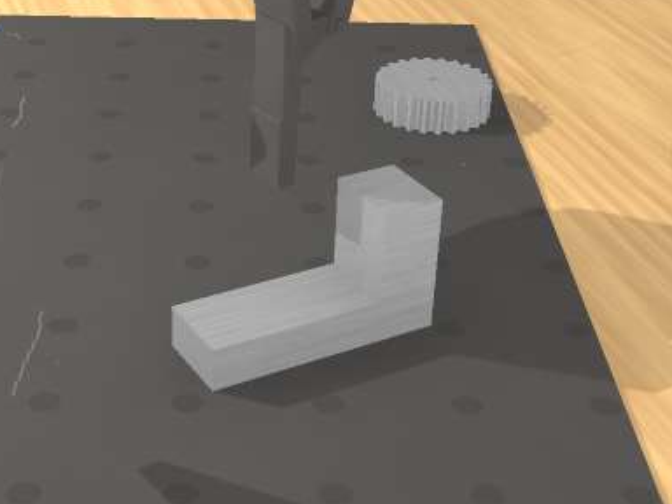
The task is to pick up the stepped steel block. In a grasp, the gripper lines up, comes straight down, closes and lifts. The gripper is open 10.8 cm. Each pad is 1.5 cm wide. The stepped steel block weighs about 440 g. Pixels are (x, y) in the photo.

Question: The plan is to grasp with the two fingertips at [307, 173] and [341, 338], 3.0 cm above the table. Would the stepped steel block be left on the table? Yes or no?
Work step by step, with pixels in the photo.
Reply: Way in: clear.
The fingers overlap it by 1.8 cm from their tips.
They only catch its edge, so the first finger pushes it aside.
Answer: Yes
